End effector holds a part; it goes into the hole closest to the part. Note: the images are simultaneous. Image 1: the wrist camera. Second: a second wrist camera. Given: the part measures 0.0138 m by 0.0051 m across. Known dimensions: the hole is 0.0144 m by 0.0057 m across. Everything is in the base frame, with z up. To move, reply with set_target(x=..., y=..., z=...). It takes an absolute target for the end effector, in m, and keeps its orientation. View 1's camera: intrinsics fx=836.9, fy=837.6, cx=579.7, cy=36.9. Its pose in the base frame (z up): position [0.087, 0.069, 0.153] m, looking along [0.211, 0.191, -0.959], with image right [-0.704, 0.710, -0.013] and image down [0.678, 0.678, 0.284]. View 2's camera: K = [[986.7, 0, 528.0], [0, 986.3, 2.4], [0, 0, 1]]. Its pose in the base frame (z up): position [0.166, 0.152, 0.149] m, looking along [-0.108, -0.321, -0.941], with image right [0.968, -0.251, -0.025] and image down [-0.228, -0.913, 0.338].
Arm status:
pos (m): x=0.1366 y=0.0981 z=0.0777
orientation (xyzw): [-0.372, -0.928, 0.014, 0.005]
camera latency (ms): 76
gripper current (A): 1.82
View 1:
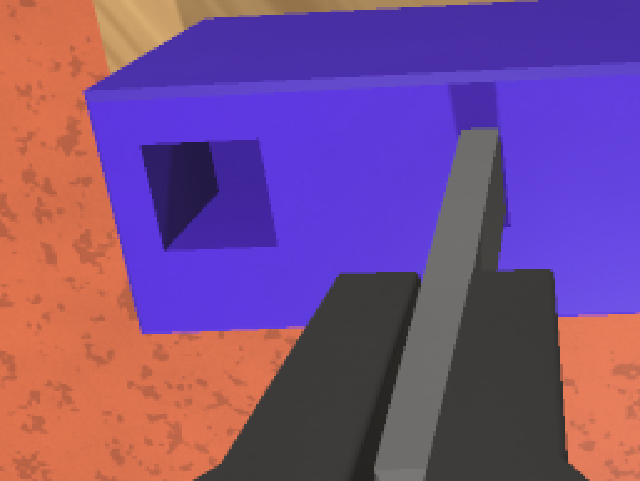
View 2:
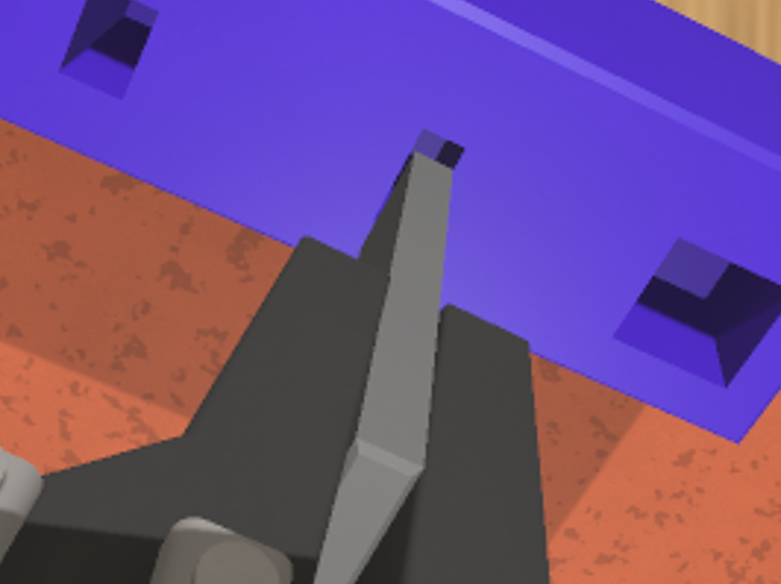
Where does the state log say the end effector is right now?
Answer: x=0.1366 y=0.0981 z=0.0777
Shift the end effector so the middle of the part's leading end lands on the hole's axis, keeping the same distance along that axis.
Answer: set_target(x=0.1385, y=0.1000, z=0.0777)
